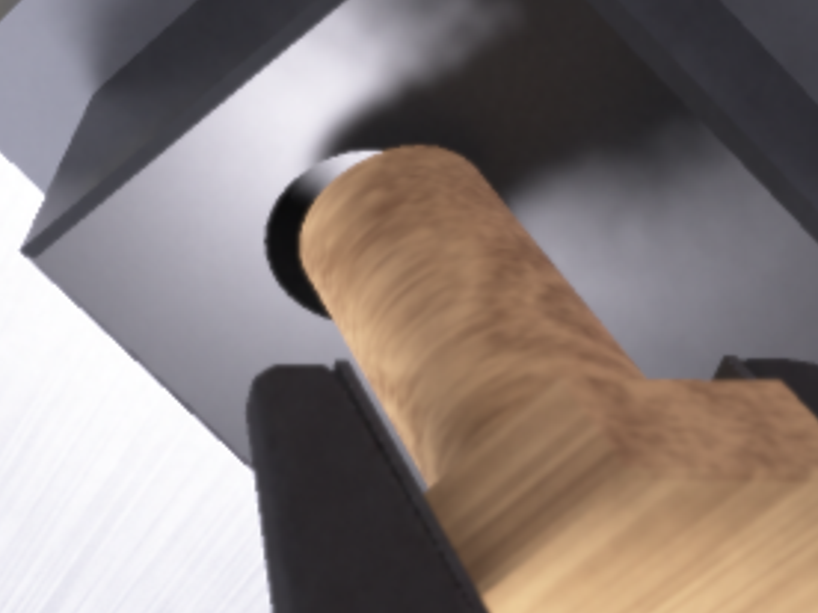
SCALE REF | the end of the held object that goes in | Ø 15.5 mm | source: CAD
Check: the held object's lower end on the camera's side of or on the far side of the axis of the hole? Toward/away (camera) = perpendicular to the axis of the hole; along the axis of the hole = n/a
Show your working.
Tip at [385, 215], hole at [367, 241]
Gap along the axis ≈ 3.2 mm
Pushed straight in, it lands at [386, 199]
Its miss has a component of 42.3 px towards the camera
Scale that way ≈ 10.23 px/mm
Offset = 42.3 / 10.23 = 4.1 mm
=> camera's side

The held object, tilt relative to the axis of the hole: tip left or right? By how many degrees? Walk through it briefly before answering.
Tip at [385, 215]
30 mm back along its center line: [531, 430]
If it were straight, that would be at [367, 405]
The difference has a component of 168.0 px right
At about 15.55 px/mm, that's 168.0 / 15.55 = 10.8 mm
Its tail end leans asin(10.8 / 30) = 21° that way, so its tip points left
=> left, 21 degrees

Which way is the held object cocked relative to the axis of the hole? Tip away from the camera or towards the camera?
towards

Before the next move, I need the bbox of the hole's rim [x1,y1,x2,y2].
[264, 151, 475, 325]

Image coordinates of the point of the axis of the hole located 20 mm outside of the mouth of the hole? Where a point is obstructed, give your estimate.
[354, 357]

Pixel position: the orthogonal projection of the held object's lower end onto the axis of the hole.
[365, 257]
